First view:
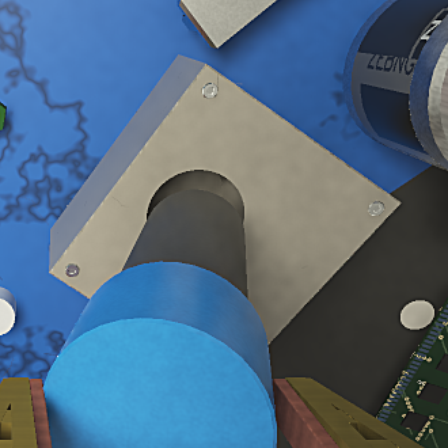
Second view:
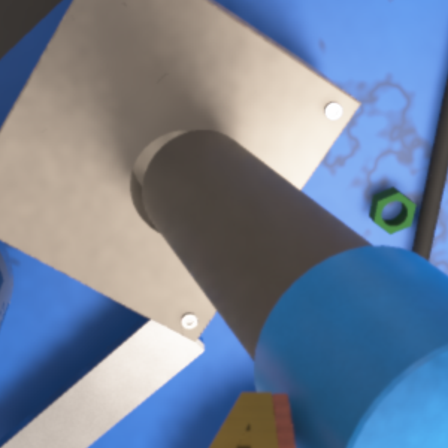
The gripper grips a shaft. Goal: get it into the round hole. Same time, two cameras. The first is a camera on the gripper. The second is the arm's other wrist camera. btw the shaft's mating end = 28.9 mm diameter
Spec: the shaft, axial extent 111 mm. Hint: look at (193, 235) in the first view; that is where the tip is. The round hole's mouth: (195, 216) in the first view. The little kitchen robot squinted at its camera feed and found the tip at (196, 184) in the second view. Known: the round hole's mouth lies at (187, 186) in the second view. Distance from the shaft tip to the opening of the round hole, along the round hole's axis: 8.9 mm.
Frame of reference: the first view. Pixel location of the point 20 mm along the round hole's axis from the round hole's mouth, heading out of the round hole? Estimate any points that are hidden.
(208, 236)
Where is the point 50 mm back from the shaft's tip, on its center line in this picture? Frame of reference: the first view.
(181, 290)
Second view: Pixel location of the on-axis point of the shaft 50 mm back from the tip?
(274, 264)
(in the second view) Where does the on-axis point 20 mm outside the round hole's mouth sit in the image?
(192, 211)
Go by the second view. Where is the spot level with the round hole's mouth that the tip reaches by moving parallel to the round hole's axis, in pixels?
(194, 174)
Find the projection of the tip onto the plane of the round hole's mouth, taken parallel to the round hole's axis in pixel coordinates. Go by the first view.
(188, 226)
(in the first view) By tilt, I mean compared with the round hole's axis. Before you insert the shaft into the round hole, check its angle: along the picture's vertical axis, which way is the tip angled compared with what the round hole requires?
Down
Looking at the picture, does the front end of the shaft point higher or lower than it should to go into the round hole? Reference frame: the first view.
lower
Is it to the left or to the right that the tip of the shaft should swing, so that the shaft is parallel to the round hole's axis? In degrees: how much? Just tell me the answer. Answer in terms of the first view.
Left, 14 degrees
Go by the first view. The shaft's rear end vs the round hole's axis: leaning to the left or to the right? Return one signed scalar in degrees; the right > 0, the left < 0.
-14
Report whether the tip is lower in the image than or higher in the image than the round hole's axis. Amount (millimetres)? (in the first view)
Lower, 3 mm
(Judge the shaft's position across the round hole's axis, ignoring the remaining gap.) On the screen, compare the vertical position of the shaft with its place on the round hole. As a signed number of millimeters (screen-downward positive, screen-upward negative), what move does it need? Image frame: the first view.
-3 mm
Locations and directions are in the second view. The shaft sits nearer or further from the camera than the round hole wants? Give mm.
Nearer, 3 mm.
